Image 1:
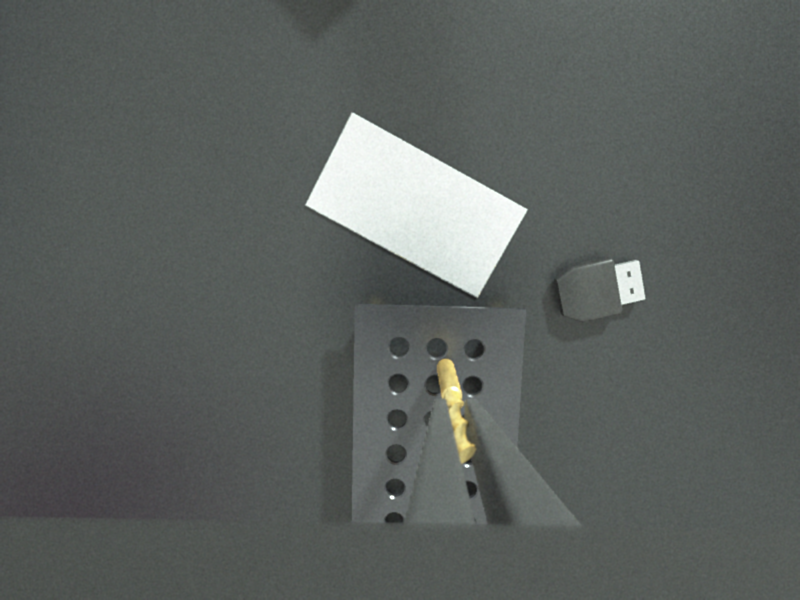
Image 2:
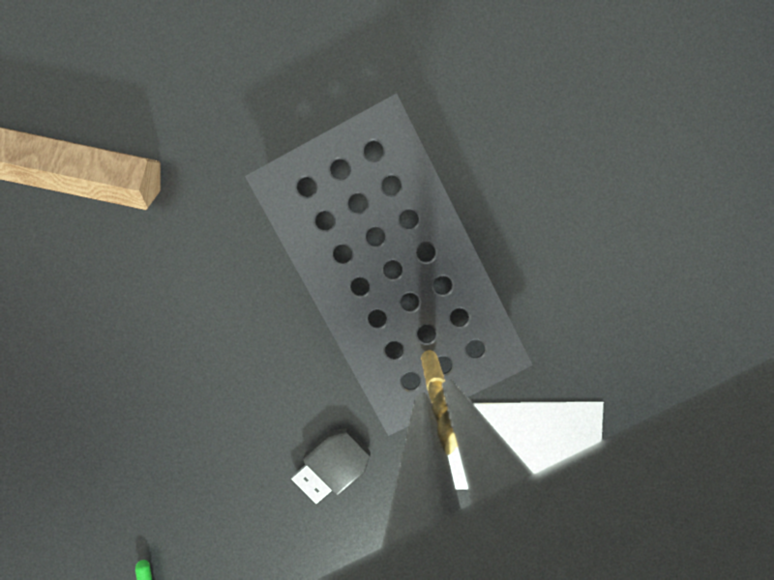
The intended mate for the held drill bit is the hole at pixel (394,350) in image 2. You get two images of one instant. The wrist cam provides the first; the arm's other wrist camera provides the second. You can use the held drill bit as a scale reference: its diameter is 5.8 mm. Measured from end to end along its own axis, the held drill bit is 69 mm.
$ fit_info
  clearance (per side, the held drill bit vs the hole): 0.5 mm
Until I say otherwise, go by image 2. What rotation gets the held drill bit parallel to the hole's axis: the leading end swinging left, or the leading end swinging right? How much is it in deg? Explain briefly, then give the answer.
Leading end at (429,357)
50 mm back along its center line: (443,412)
If it were straight, that would be at (442,412)
The difference has a component of 1.8 px right
At about 3.84 px/mm, that's 1.8 / 3.84 = 0.5 mm
Its back end leans asin(0.5 / 50) = 1° that way, so its leading end points left
Answer: right, 1 deg
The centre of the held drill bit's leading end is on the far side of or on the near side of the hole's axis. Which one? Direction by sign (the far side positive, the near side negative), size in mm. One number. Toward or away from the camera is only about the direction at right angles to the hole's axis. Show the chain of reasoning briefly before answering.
Image 2: leading end at (429,357), hole at (394,350)
Image 1: leading end at (445,366), hole at (472,386)
Let g be the gap along the axis, d the offset away from image 2's camera, and s the offset to the right in image 2
s ≈ 11.9 mm
In image 2 it looks 2.7 mm out along the axis: 0.27 g + 0.96 d - 0.11 s = 2.7
In image 1 it looks -9.2 mm out along the axis: 0.34 g - 0.7 d - 0.64 s = -9.2
Solving: g = 2.5 mm, d = 3.5 mm
Answer: 3.5
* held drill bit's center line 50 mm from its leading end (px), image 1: (457,422)
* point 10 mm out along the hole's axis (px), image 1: (476,396)
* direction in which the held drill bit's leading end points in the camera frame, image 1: [0.02, -0.16, 0.99]
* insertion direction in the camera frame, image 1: [0.01, -0.16, 0.99]
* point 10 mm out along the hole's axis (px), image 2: (394,358)
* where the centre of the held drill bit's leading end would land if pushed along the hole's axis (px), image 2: (428,356)
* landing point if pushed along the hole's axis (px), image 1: (444,364)
